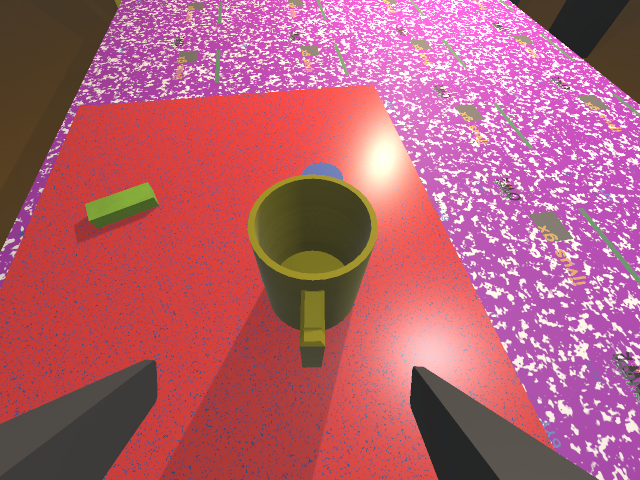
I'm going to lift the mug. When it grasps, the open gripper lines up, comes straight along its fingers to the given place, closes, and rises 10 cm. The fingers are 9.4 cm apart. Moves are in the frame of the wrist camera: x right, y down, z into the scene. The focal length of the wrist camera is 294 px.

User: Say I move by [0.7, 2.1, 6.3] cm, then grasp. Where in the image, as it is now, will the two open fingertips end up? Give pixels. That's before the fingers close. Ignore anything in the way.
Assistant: [229, 364] and [390, 367]

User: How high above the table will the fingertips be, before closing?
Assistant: 3.3 cm

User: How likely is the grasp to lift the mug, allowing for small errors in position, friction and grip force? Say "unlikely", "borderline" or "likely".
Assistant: likely
